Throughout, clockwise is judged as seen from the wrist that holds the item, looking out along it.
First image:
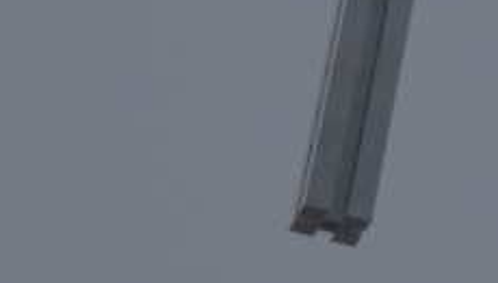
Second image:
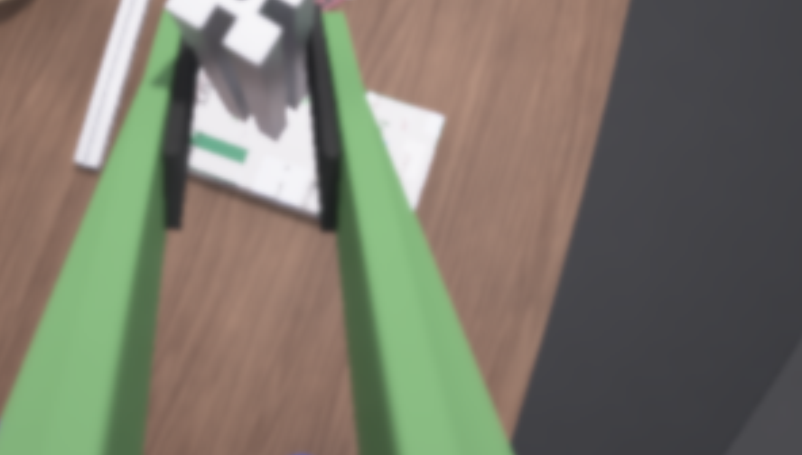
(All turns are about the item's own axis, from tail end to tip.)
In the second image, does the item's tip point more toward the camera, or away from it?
Away
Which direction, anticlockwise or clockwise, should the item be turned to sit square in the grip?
Anticlockwise
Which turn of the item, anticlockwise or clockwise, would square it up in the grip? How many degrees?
Anticlockwise, 31 degrees
